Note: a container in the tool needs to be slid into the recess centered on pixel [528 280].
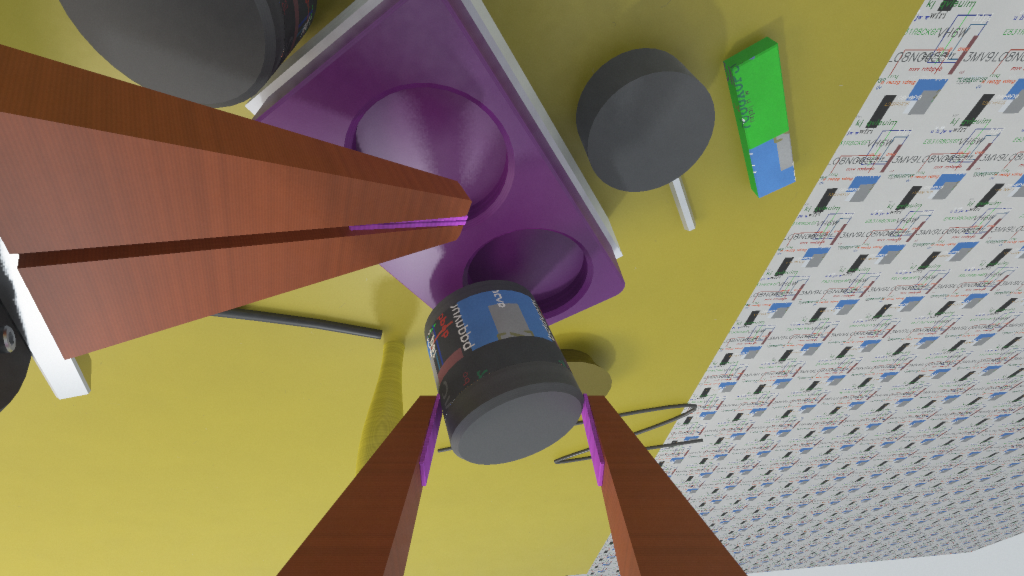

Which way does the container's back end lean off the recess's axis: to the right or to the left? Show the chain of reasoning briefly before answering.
Leading end at (480, 319)
50 mm back along its center line: (519, 425)
If it were straight, that would be at (486, 432)
The difference has a component of 34.3 px to the right
At about 2.96 px/mm, that's 34.3 / 2.96 = 11.6 mm
Its back end leans asin(11.6 / 50) = 13° that way, so its leading end points to the left
Answer: right

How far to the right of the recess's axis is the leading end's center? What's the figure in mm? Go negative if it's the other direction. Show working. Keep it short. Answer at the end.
Leading end at (480, 319), recess at (528, 280)
Gap along the axis ≈ 7.8 mm
Pushed straight in, it lands at (480, 305)
Its miss has a component of 50.3 px to the left
Scale that way ≈ 2.39 px/mm
Offset = 50.3 / 2.39 = 21.0 mm
Answer: -21.0

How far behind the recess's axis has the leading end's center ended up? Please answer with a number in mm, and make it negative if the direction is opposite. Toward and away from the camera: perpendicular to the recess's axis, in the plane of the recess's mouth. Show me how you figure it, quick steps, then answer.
Leading end at (480, 319), recess at (528, 280)
Gap along the axis ≈ 7.8 mm
Pushed straight in, it lands at (480, 305)
Its miss has a component of 20.8 px away from the viewer
Scale that way ≈ 1.66 px/mm
Offset = 20.8 / 1.66 = 12.5 mm
Answer: +12.5

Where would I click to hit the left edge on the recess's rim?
(468, 286)

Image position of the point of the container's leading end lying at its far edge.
(485, 350)

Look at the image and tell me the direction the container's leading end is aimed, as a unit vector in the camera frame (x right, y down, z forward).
[-0.31, -0.67, 0.67]

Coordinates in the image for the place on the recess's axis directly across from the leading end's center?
(530, 294)

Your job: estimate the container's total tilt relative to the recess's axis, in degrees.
13
